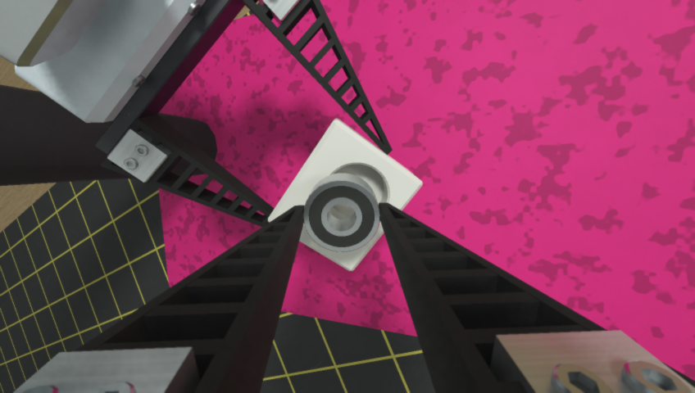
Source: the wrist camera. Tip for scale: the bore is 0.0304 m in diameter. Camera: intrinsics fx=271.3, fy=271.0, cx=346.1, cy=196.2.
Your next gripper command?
Shift the held bearing 0.0068 m to the right. Then push it straight in.
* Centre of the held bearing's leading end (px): [342, 207]
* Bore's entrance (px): [356, 196]
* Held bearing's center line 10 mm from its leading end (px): [341, 215]
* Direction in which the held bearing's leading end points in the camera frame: [0.01, -0.29, 0.96]
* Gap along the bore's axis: 0.0135 m
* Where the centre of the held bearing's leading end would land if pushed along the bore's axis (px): [342, 197]
